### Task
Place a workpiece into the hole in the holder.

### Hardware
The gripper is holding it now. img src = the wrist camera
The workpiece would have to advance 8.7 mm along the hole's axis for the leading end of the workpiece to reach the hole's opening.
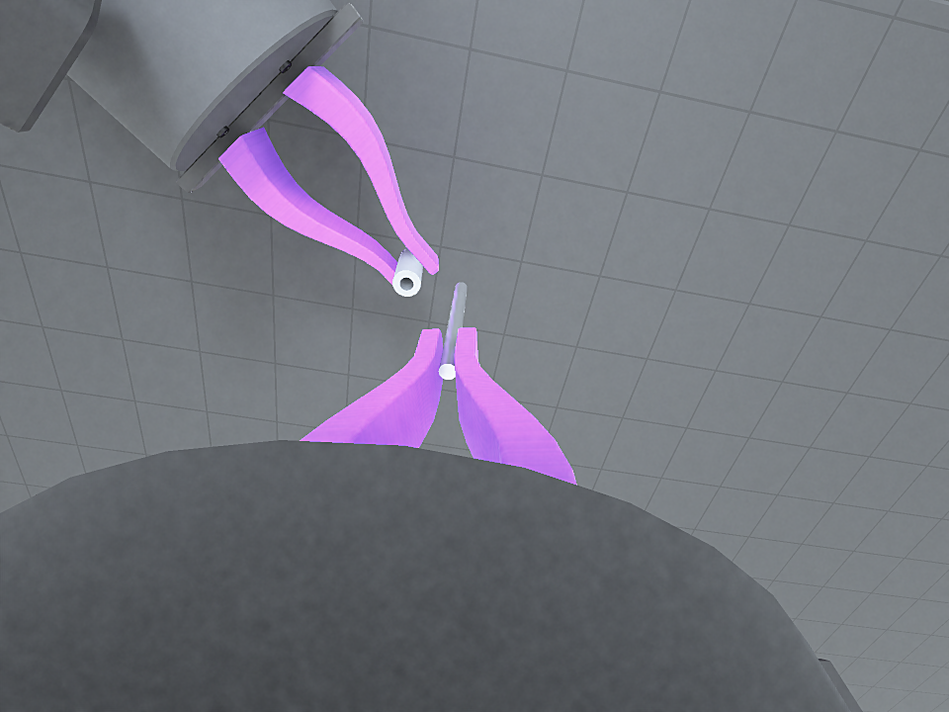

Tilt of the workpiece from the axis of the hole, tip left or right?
Right
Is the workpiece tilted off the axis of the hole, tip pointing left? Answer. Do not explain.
No
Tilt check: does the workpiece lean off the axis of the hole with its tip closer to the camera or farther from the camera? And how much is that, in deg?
Farther, 2°
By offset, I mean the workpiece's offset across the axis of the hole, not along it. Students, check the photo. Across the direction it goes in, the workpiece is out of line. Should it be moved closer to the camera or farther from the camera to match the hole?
Farther
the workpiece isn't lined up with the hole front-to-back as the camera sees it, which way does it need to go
back, away from the camera
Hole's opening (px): (406,284)
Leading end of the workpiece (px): (461,287)
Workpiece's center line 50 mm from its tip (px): (452,340)
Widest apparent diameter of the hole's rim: 14 px
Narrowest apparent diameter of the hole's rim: 13 px
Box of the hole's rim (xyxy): [399, 277, 413, 290]
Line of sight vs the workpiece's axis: 19°
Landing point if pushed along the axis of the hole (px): (460,280)
